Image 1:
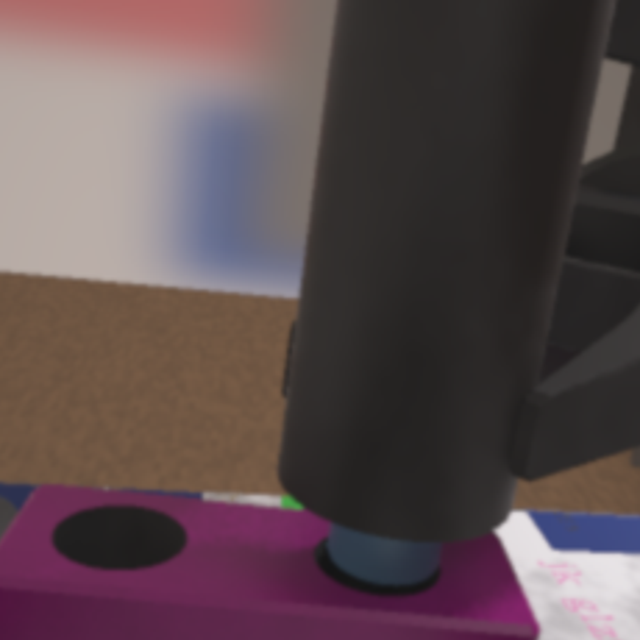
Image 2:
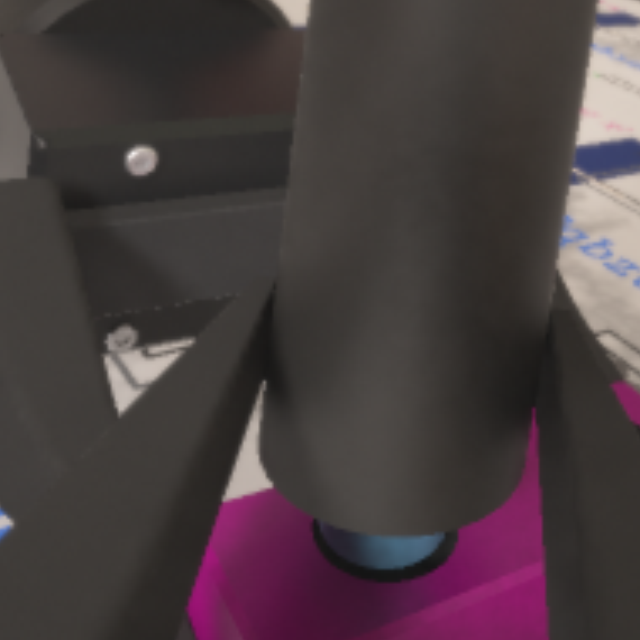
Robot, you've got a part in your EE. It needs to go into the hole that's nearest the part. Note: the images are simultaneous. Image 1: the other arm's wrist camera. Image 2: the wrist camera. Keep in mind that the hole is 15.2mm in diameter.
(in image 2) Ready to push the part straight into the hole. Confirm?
Yes. It's lined up and straight, so slide it straight in.
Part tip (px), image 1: [382, 555]
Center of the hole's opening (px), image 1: [377, 560]
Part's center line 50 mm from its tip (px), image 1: [453, 124]
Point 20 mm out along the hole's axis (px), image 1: [403, 402]
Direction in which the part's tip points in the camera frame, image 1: [-0.14, 0.96, 0.25]
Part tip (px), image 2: [382, 522]
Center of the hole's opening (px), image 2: [386, 526]
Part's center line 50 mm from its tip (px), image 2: [447, 57]
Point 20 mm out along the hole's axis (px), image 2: [410, 348]
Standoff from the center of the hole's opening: 0.7 mm
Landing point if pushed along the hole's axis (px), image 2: [382, 528]
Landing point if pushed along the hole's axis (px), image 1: [381, 560]
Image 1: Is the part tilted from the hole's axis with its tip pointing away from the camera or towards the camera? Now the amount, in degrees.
0°
